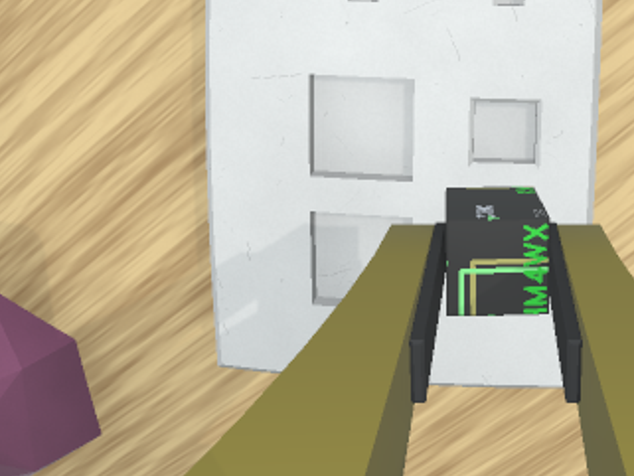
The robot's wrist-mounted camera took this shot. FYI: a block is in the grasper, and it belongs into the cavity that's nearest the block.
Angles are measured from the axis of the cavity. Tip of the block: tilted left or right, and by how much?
Left by 3.1°
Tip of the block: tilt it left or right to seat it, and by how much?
Right by 3.1°
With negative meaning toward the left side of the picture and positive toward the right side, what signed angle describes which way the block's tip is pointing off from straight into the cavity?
-3.1°
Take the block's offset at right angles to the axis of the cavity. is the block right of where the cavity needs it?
no
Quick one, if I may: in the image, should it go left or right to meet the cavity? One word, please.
right
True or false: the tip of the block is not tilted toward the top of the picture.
True
